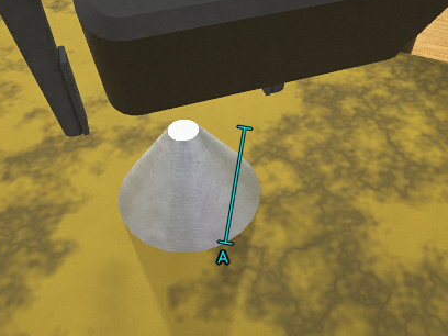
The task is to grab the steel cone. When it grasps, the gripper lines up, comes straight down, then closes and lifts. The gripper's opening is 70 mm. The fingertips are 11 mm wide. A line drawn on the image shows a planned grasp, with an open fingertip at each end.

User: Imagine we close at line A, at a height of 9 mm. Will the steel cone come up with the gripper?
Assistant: No
